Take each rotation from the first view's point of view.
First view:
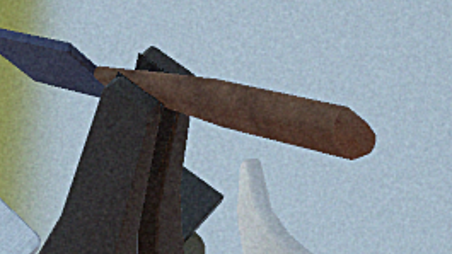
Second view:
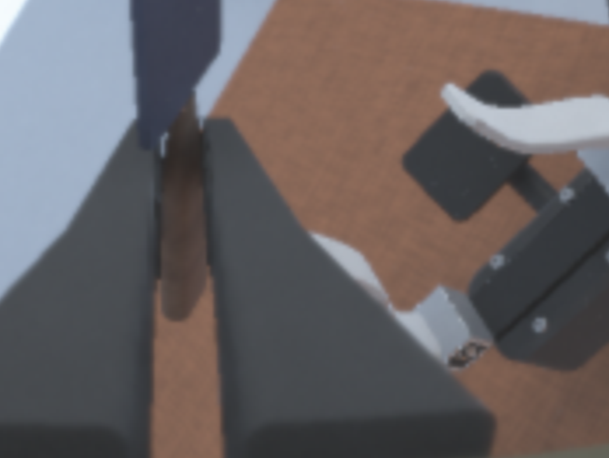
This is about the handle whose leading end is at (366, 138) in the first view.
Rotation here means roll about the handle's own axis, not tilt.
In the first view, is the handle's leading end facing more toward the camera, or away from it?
Toward
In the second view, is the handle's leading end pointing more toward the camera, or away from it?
Away
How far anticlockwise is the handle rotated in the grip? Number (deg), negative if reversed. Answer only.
+27
